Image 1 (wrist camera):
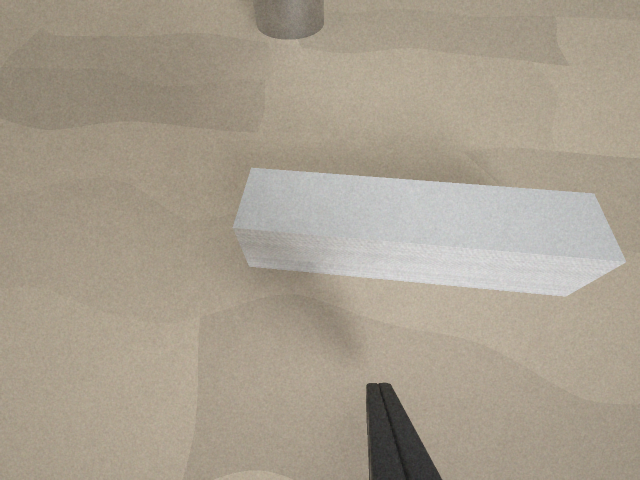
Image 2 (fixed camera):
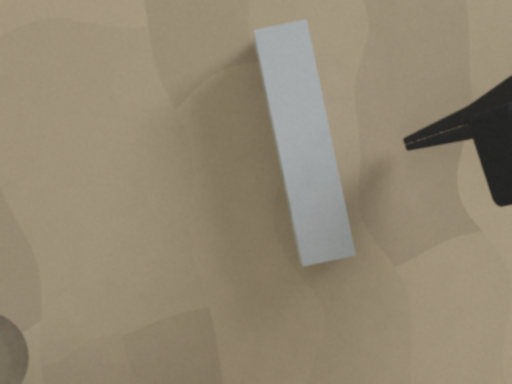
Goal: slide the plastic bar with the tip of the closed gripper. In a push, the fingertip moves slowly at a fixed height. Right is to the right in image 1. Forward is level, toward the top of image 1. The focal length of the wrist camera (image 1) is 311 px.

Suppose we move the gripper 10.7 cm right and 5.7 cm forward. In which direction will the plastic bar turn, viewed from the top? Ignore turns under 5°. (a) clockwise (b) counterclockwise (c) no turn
b

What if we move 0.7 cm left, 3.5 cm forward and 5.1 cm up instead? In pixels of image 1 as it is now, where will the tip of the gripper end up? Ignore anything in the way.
(364, 193)

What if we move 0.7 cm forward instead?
(375, 364)
